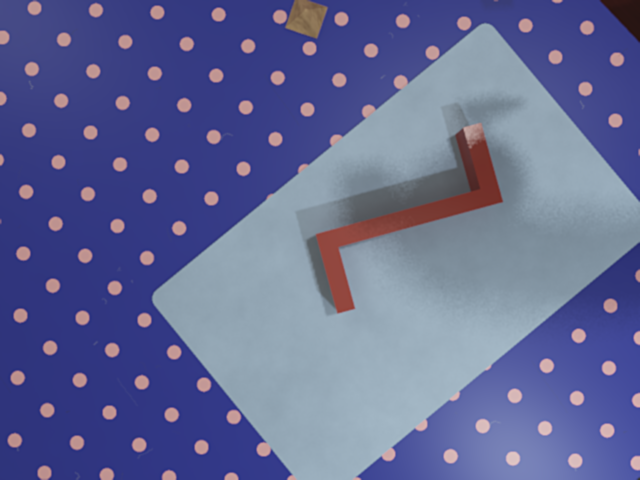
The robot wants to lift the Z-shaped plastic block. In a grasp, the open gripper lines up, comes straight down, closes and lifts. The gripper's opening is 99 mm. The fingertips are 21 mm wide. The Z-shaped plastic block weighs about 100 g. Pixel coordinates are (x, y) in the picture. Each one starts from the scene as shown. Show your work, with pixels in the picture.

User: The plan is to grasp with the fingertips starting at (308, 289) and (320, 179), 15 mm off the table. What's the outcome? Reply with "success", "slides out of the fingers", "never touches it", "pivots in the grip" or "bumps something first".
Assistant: Way in: clear.
The fingers overlap it by 10 mm from their tips.
They meet a corner or a slope.
That's too steep for friction to hold.
Answer: slides out of the fingers

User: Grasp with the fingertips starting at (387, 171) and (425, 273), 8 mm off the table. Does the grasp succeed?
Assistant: Way in: clear.
The fingers overlap it by 16 mm from their tips.
Width at the pads: 17 mm
Once gripped, the pads press on it head-on.
Weight: about 100 g
Center of mass: (406, 218), 1 mm horizontally from the middle of where it's gripped
The pads can hold that.
Answer: Yes

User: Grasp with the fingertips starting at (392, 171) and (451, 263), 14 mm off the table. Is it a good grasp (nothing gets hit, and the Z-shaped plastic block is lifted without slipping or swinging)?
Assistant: Way in: clear.
The fingers overlap it by 11 mm from their tips.
Width at the pads: 22 mm
Once gripped, the pads press on it head-on.
Weight: about 100 g
Center of mass: (406, 218), 12 mm horizontally from the middle of where it's gripped
The pads can hold that.
Answer: Yes

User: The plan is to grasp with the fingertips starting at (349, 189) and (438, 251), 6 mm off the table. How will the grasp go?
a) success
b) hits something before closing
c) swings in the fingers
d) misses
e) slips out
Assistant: Way in: clear.
The fingers overlap it by 18 mm from their tips.
Width at the pads: 36 mm
Once gripped, the pads press on it head-on.
Weight: about 100 g
Center of mass: (406, 218), 10 mm horizontally from the middle of where it's gripped
The pads can hold that.
Answer: a

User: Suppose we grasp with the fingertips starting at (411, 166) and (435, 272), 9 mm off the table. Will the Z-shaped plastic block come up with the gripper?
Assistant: Way in: clear.
The fingers overlap it by 15 mm from their tips.
Width at the pads: 16 mm
Once gripped, the pads press on it head-on.
Weight: about 100 g
Center of mass: (406, 218), 16 mm horizontally from the middle of where it's gripped
The pads can hold that.
Answer: Yes

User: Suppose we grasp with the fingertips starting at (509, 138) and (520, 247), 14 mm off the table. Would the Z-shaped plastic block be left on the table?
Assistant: Way in: clear.
Between the pads: nothing. They close 5 mm to the side of it.
Answer: Yes.

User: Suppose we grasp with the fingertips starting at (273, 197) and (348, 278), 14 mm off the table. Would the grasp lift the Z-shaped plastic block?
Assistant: Way in: a finger hits the Z-shaped plastic block at (344, 290).
Answer: No

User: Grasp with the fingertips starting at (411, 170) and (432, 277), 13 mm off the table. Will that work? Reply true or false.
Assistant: Way in: clear.
The fingers overlap it by 12 mm from their tips.
Width at the pads: 16 mm
Once gripped, the pads press on it head-on.
Weight: about 100 g
Center of mass: (406, 218), 12 mm horizontally from the middle of where it's gripped
The pads can hold that.
Answer: true
